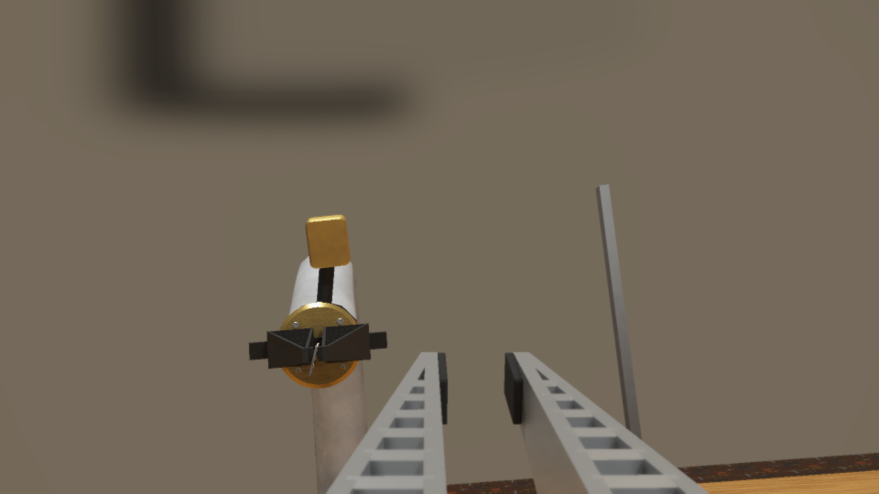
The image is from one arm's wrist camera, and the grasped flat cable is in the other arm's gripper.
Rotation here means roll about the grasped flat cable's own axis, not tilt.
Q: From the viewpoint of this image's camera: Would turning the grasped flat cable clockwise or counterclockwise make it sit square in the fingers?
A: Counterclockwise
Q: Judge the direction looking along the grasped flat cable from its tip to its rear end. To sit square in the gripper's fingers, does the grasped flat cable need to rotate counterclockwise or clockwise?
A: Counterclockwise
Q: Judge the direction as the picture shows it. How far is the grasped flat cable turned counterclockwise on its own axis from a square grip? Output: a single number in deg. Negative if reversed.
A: -16.3
